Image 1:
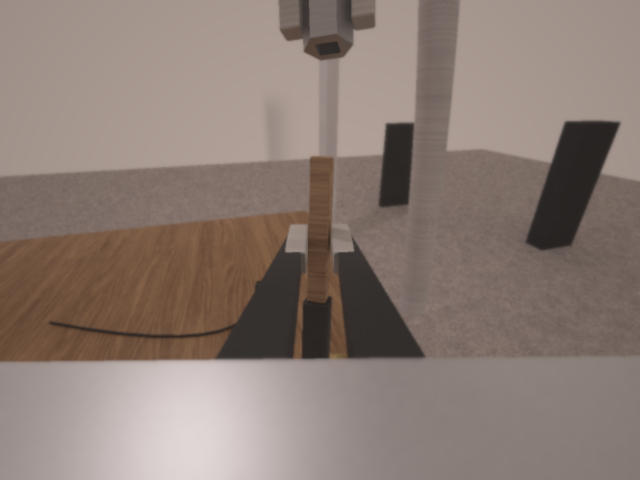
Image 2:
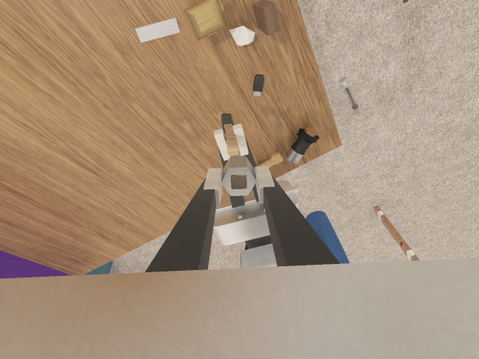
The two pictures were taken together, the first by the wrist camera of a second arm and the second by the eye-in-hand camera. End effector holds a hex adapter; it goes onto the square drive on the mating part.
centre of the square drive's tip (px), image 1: (322, 156)
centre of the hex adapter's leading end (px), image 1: (328, 48)
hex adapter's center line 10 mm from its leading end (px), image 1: (327, 24)
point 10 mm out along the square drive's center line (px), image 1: (323, 133)
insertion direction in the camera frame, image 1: [-0.03, 0.97, 0.23]
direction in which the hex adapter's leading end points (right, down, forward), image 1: [0.02, 0.99, 0.10]
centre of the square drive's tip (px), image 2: (233, 150)
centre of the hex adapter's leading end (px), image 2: (238, 169)
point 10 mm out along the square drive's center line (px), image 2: (234, 155)
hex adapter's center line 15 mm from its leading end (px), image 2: (238, 177)
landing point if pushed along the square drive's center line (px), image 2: (233, 146)
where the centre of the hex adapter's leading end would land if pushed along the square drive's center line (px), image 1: (324, 156)
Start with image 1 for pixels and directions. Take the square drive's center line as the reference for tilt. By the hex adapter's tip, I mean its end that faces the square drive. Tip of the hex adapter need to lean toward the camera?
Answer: No
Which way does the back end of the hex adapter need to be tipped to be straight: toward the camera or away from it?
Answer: The back end needs to be tipped toward the camera.
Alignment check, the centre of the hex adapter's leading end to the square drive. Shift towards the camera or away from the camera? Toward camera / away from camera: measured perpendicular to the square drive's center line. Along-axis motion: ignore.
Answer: towards
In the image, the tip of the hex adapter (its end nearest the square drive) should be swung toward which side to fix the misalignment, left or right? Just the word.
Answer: left
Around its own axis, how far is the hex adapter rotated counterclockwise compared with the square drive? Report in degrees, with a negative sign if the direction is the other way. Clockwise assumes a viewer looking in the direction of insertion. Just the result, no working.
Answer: 0
